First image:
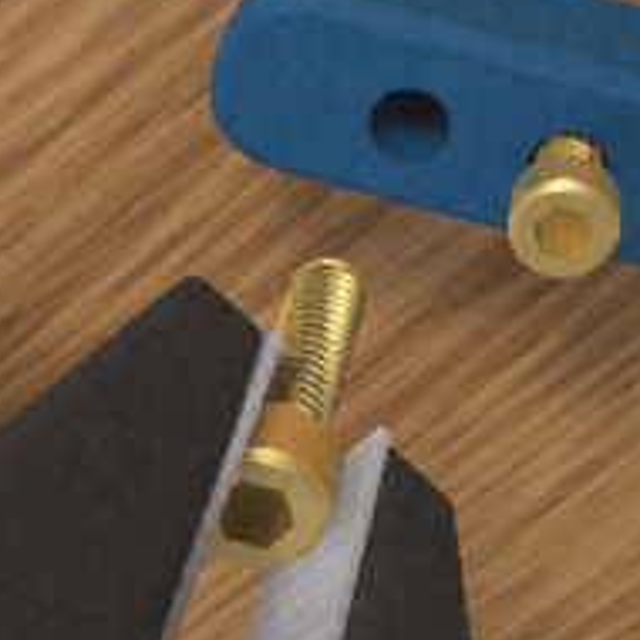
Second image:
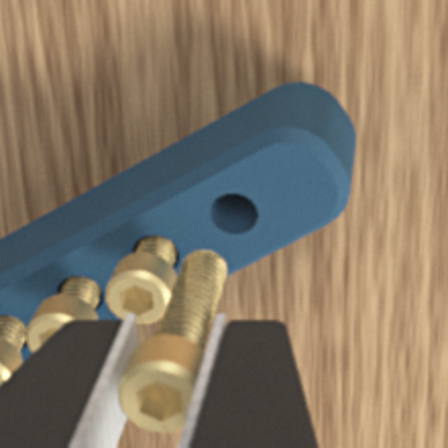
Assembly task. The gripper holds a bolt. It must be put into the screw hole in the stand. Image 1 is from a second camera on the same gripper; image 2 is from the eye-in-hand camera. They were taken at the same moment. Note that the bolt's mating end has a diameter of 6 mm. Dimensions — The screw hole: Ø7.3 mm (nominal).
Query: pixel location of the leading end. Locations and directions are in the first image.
(330, 289)
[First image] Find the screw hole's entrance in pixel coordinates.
(409, 125)
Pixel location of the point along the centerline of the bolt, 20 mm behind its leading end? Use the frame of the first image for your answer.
(266, 478)
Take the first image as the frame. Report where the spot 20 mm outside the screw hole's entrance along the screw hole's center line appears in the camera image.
(376, 257)
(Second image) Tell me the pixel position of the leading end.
(204, 268)
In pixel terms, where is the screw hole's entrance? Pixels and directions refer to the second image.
(234, 213)
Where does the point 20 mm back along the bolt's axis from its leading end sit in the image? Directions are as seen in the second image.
(167, 379)
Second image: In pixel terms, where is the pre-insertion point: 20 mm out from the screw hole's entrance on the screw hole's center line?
(205, 303)
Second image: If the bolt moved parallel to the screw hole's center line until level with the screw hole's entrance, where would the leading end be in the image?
(232, 185)
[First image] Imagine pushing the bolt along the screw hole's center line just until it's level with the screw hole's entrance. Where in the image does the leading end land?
(368, 158)
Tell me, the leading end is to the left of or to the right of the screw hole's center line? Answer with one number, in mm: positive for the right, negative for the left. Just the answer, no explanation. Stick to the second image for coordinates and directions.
-1.5
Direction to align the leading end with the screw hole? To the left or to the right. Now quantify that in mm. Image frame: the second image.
Right, 1.5 mm
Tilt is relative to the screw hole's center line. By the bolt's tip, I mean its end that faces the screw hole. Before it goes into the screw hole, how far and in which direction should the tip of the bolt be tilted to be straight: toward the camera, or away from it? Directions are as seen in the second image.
2° toward the camera
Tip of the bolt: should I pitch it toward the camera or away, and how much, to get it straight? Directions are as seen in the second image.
Toward, 2°
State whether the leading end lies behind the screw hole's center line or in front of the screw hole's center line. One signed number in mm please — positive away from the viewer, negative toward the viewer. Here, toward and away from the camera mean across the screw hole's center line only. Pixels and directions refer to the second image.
-4.7
